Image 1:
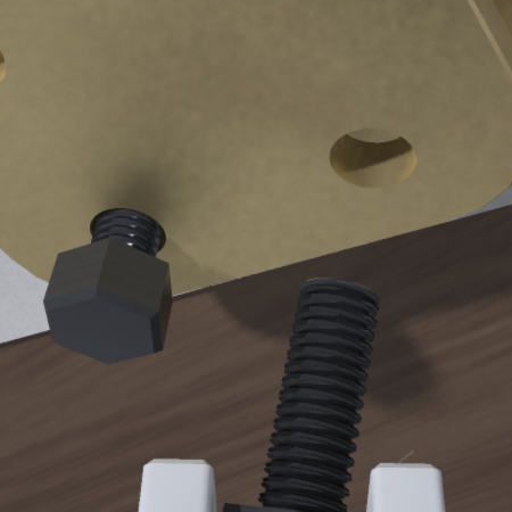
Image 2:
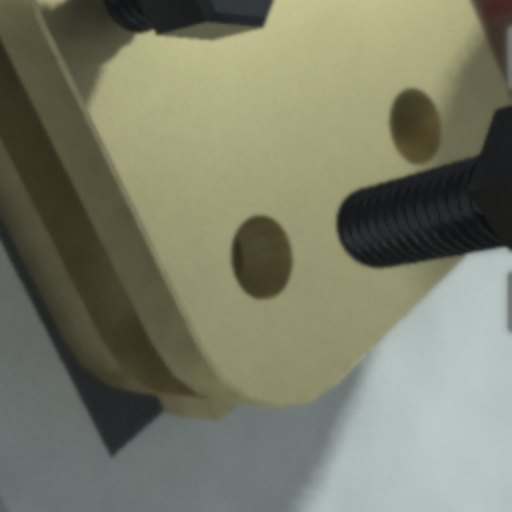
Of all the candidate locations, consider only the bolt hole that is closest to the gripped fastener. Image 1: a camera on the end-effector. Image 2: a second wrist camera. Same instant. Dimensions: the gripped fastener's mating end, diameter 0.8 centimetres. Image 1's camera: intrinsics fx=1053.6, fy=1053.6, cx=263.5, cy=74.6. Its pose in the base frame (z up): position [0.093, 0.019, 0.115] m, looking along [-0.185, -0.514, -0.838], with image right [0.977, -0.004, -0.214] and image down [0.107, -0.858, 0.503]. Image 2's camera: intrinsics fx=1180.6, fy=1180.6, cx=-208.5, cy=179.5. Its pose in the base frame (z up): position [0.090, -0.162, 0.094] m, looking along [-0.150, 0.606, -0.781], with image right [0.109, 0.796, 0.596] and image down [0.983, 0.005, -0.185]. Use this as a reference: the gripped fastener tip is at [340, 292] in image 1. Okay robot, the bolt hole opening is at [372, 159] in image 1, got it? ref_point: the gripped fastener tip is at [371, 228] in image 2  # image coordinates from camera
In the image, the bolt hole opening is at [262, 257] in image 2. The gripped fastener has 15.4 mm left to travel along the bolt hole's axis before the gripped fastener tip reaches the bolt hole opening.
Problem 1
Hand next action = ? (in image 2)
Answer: Tilt the gripped fastener's back end 6 deg down in the image and 16 deg farther from the camera, pivoting on its leading end. Move the gripped fastener 2 mm down in the image and 3 mm farther from the camera. Then slide it straight in.
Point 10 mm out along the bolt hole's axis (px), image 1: [369, 233]
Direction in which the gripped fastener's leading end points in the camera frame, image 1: [0.21, -0.84, 0.51]
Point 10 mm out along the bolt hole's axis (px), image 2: [342, 255]
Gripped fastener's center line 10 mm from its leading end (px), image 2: [446, 211]
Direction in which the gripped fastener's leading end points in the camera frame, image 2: [-0.17, 0.18, 0.97]
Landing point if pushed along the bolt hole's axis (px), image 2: [243, 234]
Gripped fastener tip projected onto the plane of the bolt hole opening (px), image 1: [348, 174]
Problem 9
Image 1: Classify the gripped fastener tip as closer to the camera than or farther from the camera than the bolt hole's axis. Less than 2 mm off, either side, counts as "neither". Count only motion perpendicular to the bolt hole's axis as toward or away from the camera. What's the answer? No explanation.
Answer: Farther
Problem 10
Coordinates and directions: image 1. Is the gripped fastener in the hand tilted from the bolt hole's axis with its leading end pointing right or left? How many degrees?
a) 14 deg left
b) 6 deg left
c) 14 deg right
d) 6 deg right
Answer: d
